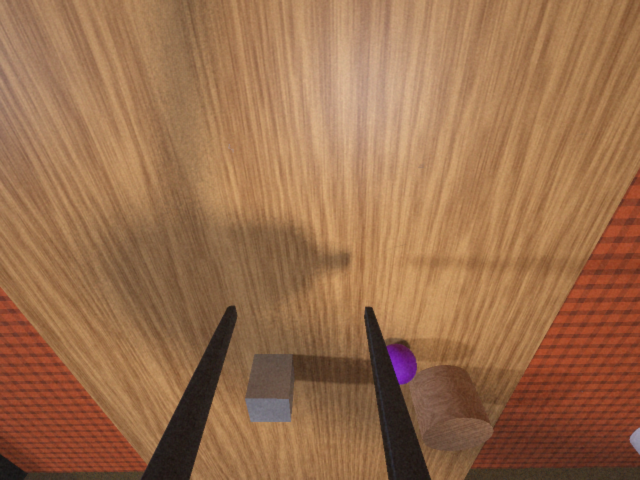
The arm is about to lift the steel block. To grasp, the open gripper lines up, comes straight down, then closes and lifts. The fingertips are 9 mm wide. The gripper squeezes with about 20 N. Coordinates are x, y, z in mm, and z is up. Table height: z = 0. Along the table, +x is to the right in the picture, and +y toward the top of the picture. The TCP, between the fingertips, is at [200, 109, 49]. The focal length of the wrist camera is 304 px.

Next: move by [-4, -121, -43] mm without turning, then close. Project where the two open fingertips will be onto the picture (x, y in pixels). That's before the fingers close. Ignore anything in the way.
[265, 372] and [342, 373]

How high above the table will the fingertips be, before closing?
6 mm

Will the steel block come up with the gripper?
No.

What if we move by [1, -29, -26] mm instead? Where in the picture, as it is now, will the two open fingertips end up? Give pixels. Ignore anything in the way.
[254, 311] and [358, 312]

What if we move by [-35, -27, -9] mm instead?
[187, 331] and [299, 332]

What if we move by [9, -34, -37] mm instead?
[269, 305] and [367, 306]

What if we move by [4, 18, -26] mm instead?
[248, 253] and [368, 253]
